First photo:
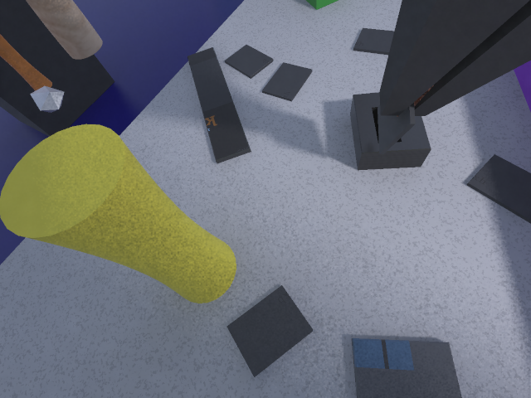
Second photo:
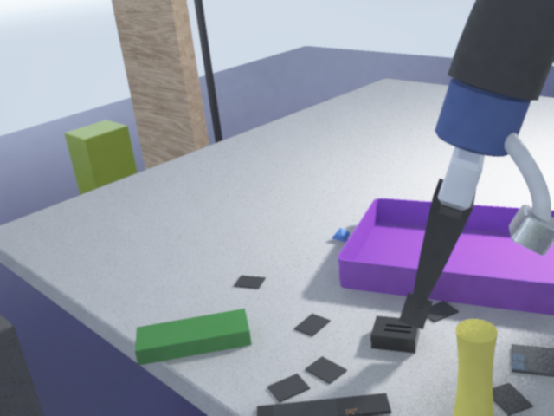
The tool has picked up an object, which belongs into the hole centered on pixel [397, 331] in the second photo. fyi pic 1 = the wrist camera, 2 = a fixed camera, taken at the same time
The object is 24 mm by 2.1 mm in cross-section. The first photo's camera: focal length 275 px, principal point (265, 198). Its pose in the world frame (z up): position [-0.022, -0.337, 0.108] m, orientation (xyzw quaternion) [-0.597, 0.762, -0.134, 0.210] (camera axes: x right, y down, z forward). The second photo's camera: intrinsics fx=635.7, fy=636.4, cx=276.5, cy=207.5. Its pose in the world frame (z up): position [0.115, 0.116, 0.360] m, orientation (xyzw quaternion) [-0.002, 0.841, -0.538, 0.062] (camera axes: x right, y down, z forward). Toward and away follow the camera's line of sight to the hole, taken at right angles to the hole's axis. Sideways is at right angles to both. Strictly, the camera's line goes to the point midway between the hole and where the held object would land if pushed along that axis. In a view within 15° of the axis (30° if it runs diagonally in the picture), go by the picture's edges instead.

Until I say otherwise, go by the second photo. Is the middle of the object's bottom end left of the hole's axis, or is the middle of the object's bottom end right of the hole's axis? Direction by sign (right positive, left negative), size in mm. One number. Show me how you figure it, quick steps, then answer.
Leading end at (410, 325), hole at (397, 331)
Gap along the axis ≈ 10.5 mm
Pushed straight in, it lands at (411, 334)
Its miss has a component of 13.4 px right
Scale that way ≈ 1.06 px/mm
Offset = 13.4 / 1.06 = 12.6 mm
Answer: +12.6

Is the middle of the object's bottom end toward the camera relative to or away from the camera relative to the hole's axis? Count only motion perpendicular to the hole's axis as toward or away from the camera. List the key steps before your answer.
The second photo: leading end at (410, 325), hole at (397, 331)
The first photo: leading end at (380, 130), hole at (378, 124)
Let g be the gap along the axis, d the offset away from the second photo's camera, and s the offset to the right in the second photo
s ≈ 12.7 mm
In the second photo it looks 5.6 mm out along the axis: 0.81 g + 0.59 d - 0.01 s = 5.6
In the first photo it looks 1.8 mm across the axis (right is positive): 0.88 d + 0.47 s = 1.8
Solving: g = 10.5 mm, d = -4.7 mm
Answer: Toward
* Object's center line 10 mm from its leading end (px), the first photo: (388, 121)
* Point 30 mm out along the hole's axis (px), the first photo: (391, 78)
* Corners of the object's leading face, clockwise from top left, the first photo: (377, 108), (381, 108), (383, 154), (379, 154)
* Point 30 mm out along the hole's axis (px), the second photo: (396, 304)
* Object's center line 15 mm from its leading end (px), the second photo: (415, 311)
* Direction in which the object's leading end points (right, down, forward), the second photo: [-0.20, 0.90, 0.39]
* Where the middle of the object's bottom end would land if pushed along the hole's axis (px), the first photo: (376, 144)

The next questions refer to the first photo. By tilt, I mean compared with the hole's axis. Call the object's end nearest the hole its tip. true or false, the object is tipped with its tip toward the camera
false
